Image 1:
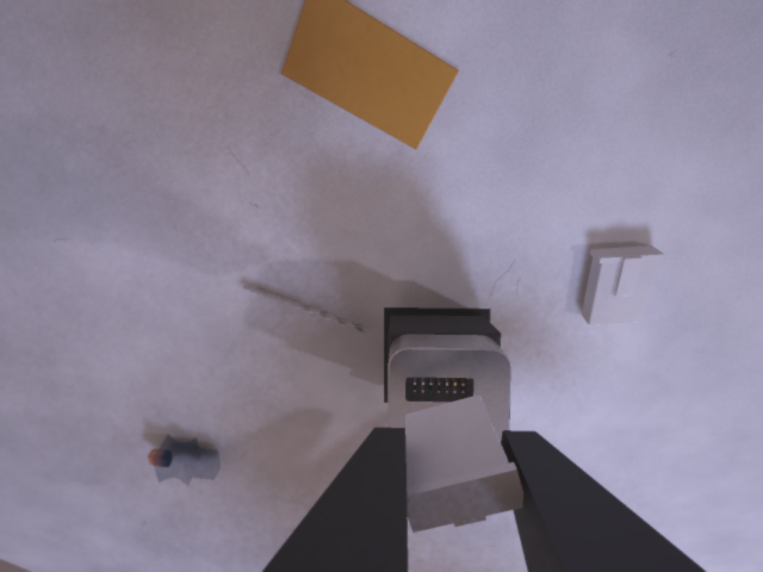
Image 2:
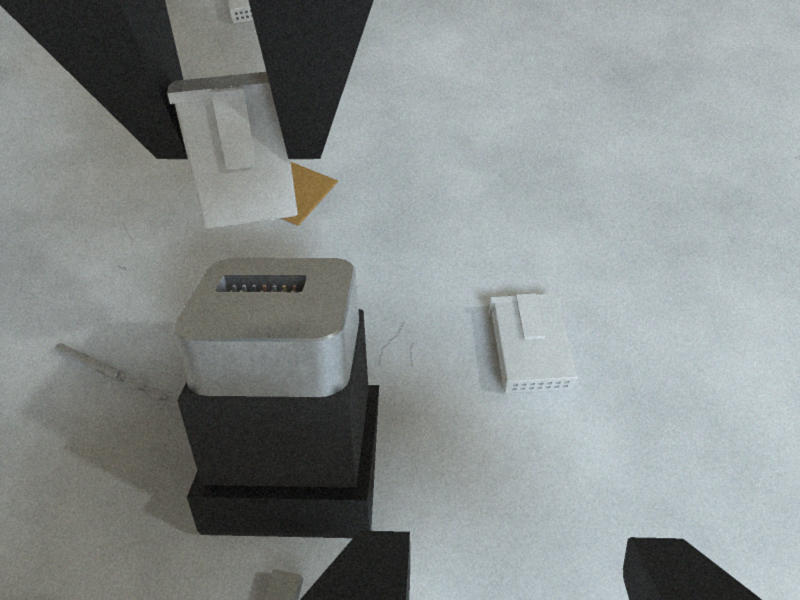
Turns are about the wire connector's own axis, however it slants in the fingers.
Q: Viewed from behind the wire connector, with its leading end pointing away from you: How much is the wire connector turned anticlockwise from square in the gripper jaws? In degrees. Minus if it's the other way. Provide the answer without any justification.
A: 18

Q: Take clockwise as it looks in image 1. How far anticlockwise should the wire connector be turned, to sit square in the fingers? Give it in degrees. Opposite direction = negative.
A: -18
